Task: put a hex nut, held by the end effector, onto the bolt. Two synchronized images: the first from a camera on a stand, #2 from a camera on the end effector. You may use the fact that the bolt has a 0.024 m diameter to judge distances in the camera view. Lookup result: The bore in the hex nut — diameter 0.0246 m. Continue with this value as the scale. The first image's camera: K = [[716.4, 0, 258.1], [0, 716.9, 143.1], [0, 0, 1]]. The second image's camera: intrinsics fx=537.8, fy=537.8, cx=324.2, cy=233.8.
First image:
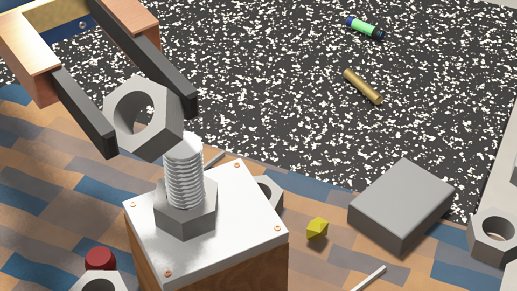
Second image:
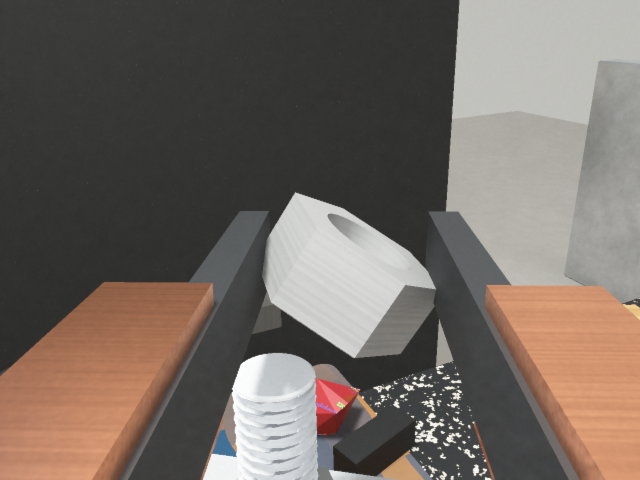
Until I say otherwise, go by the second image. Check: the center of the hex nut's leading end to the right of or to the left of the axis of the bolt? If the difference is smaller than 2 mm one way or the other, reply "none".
Right
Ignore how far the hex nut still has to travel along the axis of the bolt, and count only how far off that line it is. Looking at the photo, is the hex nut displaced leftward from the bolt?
No
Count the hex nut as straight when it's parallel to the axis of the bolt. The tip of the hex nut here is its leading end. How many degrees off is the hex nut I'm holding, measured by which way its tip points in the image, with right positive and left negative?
-32.2°
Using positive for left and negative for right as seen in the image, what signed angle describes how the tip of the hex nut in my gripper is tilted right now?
32.2°
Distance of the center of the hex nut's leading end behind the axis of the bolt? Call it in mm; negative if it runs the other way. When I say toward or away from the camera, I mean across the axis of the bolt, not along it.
-5.3
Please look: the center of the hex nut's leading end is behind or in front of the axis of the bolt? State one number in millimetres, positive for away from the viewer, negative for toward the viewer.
-5.3
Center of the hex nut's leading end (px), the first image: (152,125)
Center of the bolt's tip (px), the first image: (181,144)
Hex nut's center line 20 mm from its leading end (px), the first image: (133,112)
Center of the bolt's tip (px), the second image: (273,373)
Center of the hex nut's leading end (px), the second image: (326,306)
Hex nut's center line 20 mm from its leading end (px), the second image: (368,242)
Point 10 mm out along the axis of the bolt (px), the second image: (272,341)
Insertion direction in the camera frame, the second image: [0.01, 0.95, 0.31]
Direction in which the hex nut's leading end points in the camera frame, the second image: [-0.52, 0.82, 0.22]
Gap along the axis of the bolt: 22.4 mm
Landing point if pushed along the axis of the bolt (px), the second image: (327,382)
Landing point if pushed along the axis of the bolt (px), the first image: (156,151)
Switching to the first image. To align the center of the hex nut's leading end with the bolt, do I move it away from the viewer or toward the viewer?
Away
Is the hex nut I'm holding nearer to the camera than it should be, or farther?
It's nearer than it should be.
